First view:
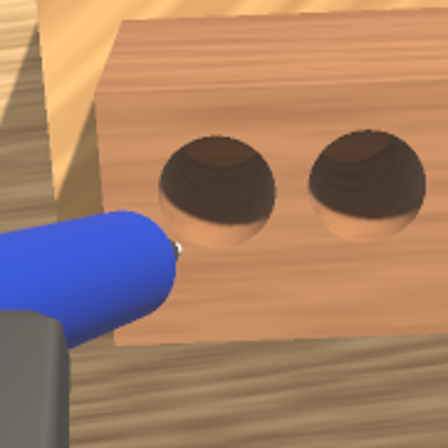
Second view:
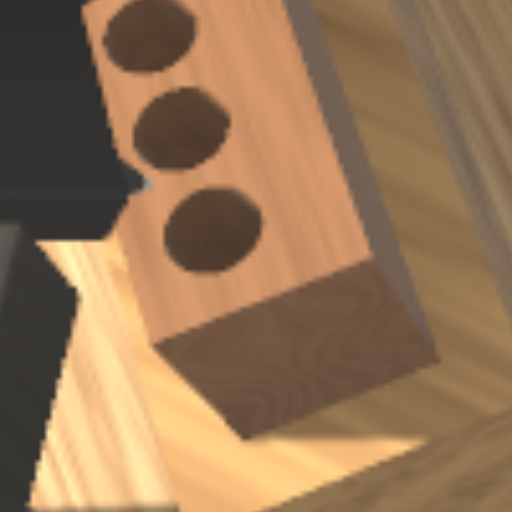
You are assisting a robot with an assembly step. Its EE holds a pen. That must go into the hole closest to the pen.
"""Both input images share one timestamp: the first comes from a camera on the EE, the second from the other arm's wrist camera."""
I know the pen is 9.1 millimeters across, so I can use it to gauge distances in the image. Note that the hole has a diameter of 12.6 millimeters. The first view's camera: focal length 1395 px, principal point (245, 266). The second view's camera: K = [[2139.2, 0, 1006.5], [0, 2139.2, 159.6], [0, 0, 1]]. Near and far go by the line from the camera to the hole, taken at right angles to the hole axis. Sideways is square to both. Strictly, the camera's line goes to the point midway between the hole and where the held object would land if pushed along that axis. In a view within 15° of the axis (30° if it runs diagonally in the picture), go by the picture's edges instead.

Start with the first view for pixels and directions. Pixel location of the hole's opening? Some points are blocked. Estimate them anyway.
(216, 192)
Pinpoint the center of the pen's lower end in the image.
(176, 249)
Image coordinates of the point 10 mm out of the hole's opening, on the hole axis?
(215, 225)
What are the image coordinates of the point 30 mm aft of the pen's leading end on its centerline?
(50, 288)
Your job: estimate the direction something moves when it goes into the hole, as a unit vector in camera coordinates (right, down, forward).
[0.00, -0.37, 0.93]
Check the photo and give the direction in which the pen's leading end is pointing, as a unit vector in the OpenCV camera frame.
[0.26, -0.11, 0.96]
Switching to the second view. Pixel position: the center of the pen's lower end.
(151, 185)
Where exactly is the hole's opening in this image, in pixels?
(213, 229)
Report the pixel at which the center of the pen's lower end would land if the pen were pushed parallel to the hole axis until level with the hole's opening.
(208, 255)
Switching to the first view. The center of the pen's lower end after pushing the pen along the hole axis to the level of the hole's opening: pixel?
(185, 180)
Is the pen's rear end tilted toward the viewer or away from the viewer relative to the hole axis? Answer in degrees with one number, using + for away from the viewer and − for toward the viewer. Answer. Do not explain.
-14.1
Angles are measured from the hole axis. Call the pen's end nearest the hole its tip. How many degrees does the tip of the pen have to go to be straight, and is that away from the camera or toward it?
14.1°, toward the camera
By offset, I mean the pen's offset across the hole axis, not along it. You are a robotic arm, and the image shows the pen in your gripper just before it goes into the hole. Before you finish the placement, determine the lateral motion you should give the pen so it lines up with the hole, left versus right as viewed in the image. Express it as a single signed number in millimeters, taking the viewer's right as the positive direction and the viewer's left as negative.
+3 mm
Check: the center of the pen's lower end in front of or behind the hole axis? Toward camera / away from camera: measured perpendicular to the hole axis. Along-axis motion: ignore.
in front
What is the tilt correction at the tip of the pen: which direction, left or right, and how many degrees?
Left, 16.4°
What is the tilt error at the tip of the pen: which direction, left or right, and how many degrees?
Right, 16.4°
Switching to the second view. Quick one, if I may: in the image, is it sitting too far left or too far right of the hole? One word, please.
left
